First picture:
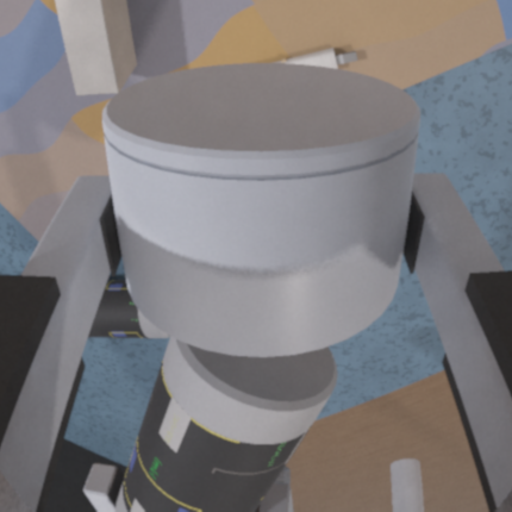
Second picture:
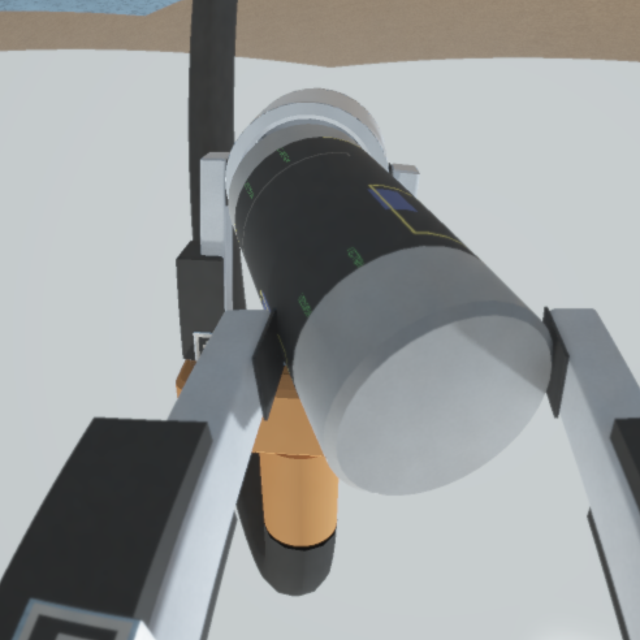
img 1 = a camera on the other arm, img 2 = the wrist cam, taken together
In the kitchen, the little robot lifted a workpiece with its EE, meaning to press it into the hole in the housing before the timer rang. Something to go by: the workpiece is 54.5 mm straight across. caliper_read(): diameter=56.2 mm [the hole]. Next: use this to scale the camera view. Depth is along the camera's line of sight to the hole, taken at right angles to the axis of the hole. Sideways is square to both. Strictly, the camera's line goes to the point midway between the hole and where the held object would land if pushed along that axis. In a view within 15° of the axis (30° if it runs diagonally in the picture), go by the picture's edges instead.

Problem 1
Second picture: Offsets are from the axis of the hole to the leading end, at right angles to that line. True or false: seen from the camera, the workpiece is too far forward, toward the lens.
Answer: True
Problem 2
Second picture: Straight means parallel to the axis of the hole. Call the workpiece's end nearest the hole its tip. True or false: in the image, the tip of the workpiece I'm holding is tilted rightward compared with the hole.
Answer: False
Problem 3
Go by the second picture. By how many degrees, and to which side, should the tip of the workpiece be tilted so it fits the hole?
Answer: 20.9° to the right
